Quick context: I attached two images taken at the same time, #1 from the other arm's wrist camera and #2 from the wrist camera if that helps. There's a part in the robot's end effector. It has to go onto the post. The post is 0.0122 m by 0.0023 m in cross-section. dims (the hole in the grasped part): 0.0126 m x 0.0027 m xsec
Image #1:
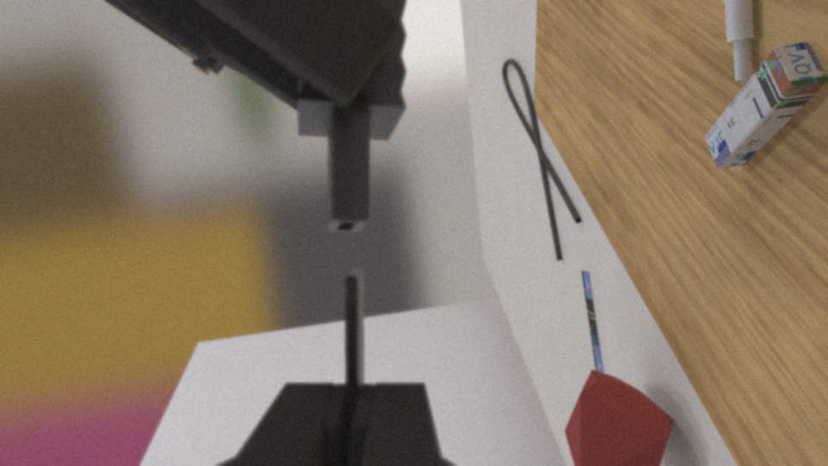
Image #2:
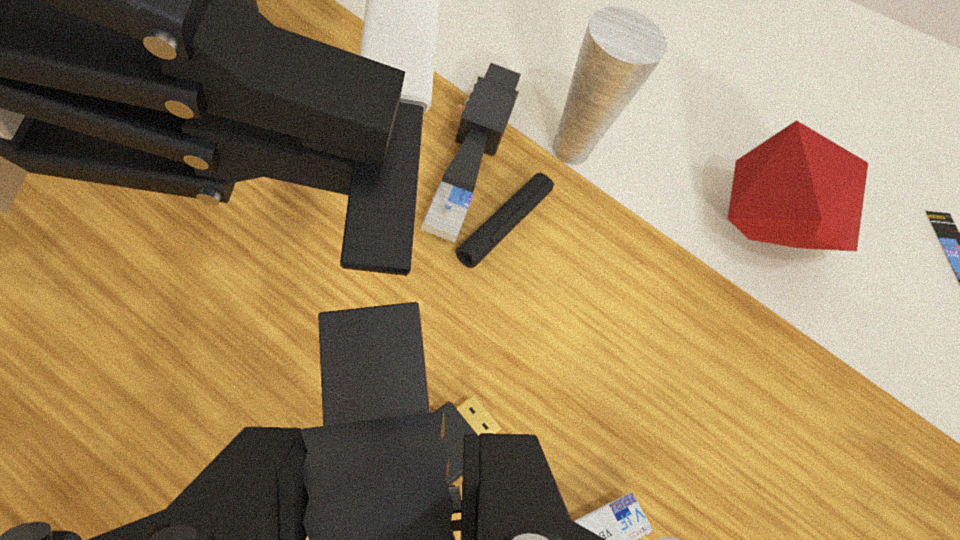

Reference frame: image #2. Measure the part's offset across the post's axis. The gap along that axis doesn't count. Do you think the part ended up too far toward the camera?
Yes
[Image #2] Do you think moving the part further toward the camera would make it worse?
Yes
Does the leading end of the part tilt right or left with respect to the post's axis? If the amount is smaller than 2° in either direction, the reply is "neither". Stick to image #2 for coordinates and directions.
Left
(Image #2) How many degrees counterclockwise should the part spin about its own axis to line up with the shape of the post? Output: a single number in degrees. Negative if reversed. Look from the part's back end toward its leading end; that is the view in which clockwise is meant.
-11
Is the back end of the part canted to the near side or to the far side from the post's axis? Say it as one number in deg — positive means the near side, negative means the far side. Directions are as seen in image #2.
-1
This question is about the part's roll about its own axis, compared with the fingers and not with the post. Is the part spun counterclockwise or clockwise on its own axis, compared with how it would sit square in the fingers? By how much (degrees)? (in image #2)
0°
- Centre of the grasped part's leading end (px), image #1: x=346, y=226
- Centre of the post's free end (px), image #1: x=354, y=271
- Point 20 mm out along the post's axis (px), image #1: x=353, y=158
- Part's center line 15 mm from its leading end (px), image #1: x=347, y=144
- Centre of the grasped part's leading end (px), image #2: x=370, y=312
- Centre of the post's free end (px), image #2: x=375, y=271
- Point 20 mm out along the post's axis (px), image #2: x=363, y=385
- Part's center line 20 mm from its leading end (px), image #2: x=379, y=434
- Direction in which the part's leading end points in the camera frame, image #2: [-0.13, -0.93, 0.34]
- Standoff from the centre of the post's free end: 0.80 cm
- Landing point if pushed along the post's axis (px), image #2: x=375, y=267
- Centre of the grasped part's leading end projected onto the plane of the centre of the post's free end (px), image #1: x=346, y=271
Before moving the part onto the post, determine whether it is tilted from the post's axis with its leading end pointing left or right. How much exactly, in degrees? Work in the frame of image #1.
1° left
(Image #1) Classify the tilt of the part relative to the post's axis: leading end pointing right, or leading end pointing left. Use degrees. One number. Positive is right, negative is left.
-1
